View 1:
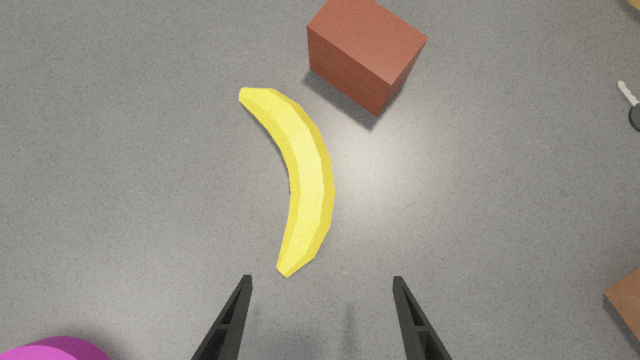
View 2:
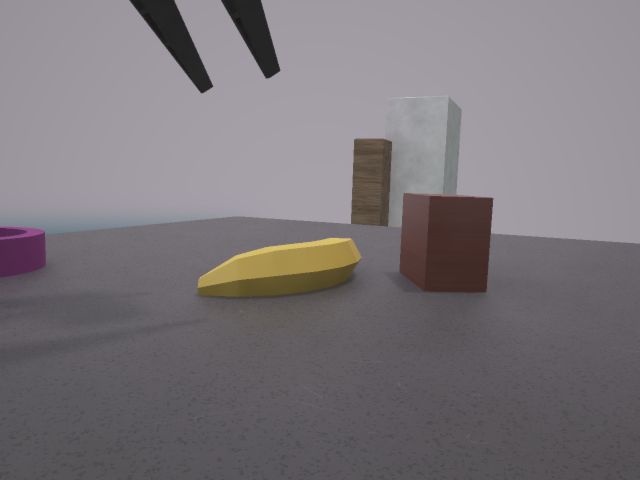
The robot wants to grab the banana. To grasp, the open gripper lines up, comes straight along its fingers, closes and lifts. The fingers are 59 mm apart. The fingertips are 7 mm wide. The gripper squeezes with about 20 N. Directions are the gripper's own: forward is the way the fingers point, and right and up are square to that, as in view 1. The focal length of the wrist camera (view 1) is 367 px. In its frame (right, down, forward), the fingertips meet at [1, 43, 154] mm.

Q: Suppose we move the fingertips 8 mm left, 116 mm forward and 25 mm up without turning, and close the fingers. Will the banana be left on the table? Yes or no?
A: Yes

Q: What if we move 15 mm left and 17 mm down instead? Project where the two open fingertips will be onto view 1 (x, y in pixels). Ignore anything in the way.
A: [220, 312] and [354, 313]

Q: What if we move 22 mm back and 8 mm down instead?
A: [243, 337] and [400, 339]

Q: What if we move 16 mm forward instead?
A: [258, 257] and [387, 258]

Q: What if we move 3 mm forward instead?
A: [253, 276] and [391, 277]

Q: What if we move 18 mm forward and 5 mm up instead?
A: [258, 246] and [387, 247]

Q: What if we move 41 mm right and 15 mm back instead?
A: [351, 309] and [506, 311]
